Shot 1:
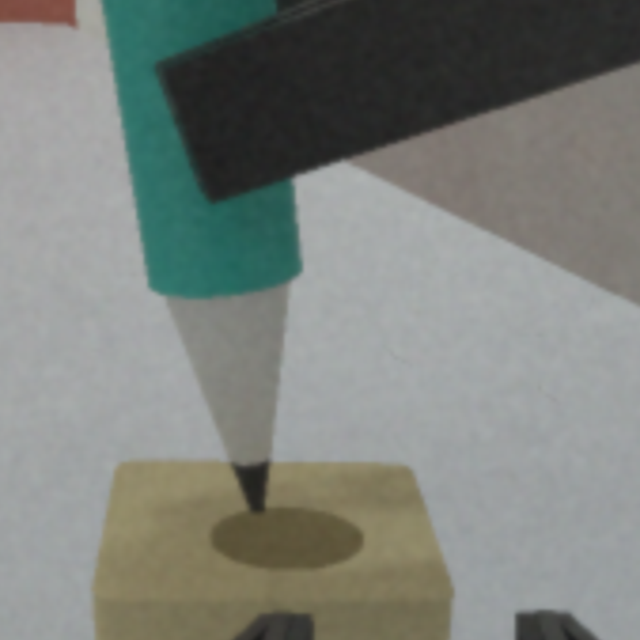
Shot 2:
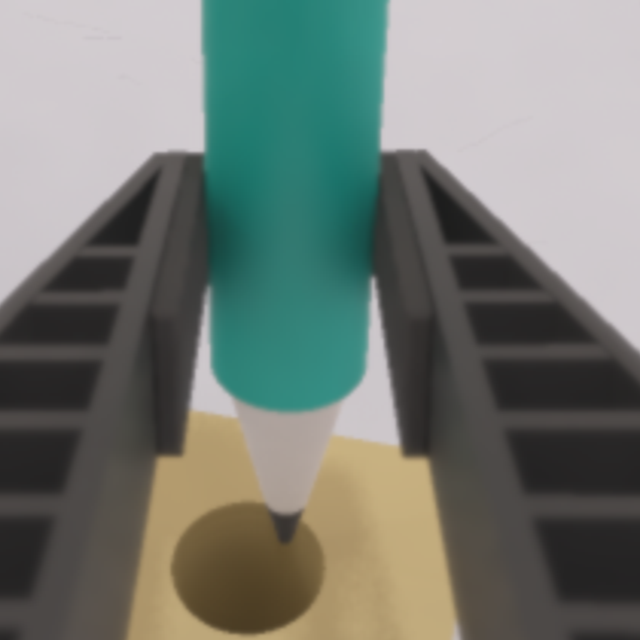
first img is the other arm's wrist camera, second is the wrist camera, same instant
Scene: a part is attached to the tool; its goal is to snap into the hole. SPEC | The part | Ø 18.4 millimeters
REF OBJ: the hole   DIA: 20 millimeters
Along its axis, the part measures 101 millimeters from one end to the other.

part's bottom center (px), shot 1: (257, 510)
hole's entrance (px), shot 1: (287, 537)
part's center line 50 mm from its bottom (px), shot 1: (201, 97)
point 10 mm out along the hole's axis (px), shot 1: (288, 463)
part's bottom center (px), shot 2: (285, 539)
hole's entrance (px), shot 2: (248, 565)
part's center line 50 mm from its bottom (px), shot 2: (290, 220)
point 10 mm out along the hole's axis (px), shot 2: (246, 519)
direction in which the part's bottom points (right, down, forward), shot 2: [0.01, 0.83, 0.56]
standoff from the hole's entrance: 2 mm
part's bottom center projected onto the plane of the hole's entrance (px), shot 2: (285, 547)
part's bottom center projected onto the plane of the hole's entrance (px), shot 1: (257, 524)
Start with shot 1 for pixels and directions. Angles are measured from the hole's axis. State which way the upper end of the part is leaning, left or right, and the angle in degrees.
Left, 7 degrees
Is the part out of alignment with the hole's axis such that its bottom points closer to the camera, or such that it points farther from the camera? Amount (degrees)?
farther, 1°
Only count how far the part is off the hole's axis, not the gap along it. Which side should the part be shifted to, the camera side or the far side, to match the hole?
The camera side, 4 mm.
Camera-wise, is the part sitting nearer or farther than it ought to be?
farther
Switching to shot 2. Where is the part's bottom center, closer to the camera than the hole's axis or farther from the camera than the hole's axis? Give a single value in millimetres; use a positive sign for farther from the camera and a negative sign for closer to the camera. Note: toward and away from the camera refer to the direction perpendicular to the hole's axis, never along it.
+3
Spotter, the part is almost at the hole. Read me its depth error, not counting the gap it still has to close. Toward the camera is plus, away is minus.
-3 mm
